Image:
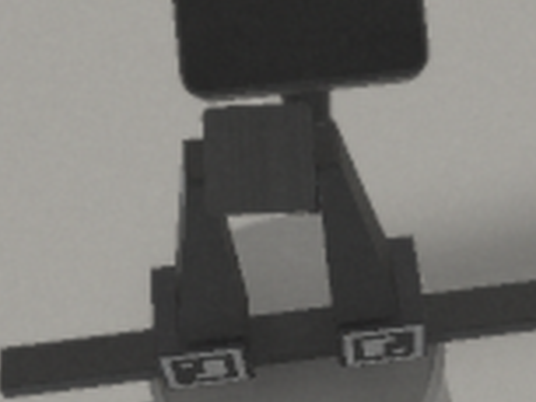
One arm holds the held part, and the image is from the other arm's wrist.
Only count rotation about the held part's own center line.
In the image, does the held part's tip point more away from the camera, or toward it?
Toward
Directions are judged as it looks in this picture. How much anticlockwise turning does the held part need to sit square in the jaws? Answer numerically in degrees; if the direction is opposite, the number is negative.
+4
